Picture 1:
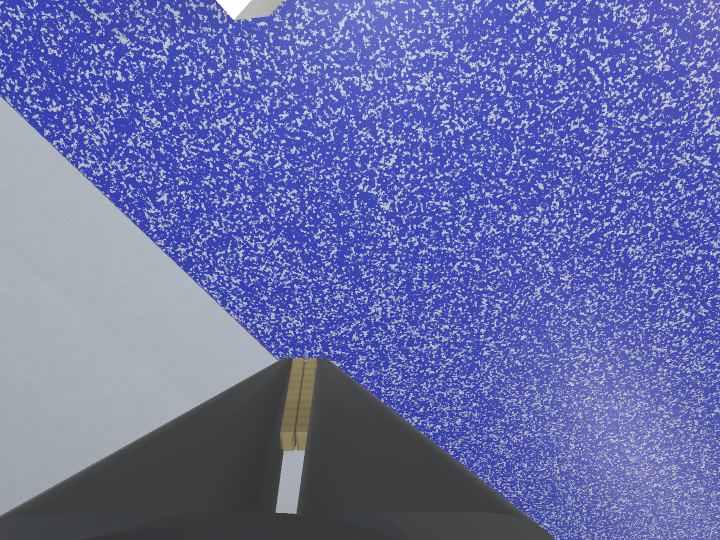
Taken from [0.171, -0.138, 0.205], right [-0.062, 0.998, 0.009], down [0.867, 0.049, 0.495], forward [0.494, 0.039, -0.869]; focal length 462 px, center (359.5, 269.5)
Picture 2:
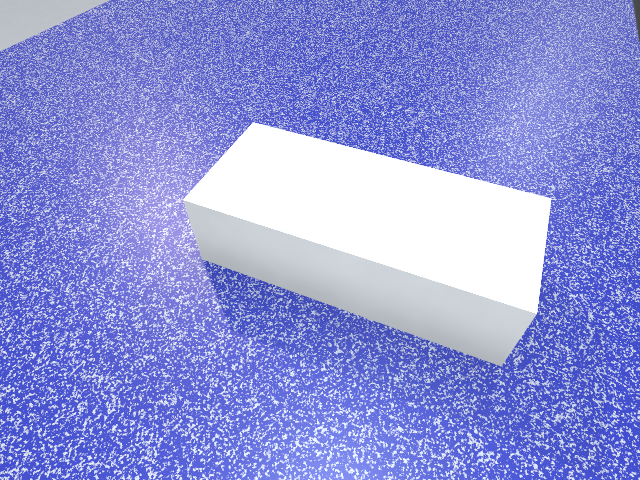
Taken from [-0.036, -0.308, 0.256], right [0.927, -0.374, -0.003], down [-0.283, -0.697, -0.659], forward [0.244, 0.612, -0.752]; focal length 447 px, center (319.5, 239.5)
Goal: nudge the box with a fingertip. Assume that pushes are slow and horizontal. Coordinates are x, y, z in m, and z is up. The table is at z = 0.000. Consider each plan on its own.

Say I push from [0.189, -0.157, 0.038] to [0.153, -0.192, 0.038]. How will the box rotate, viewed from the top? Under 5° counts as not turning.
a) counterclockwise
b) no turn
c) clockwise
c

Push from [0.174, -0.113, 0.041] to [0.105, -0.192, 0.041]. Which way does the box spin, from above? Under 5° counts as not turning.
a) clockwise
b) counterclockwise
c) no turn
a
